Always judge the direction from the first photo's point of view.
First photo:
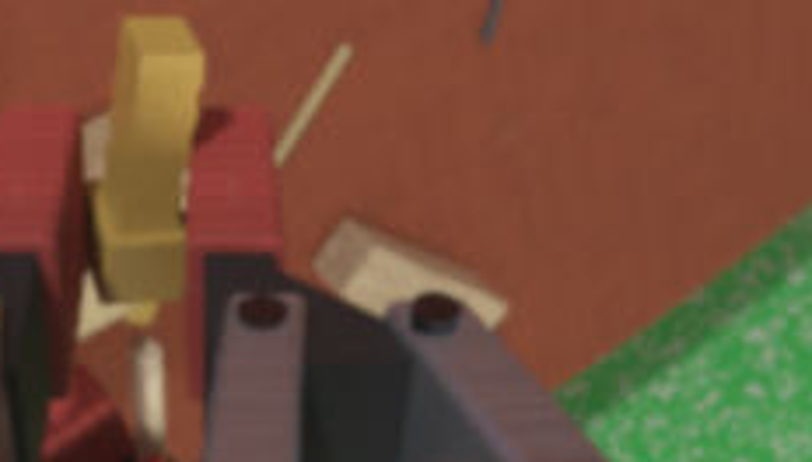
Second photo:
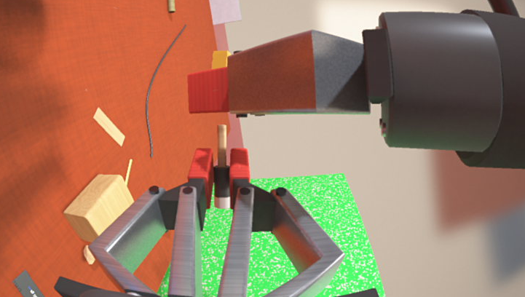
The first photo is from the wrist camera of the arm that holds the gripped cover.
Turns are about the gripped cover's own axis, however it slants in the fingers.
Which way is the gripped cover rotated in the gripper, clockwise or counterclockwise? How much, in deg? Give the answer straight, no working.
counterclockwise, 17 degrees
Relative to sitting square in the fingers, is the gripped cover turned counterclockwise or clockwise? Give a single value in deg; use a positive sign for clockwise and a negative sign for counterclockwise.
-17
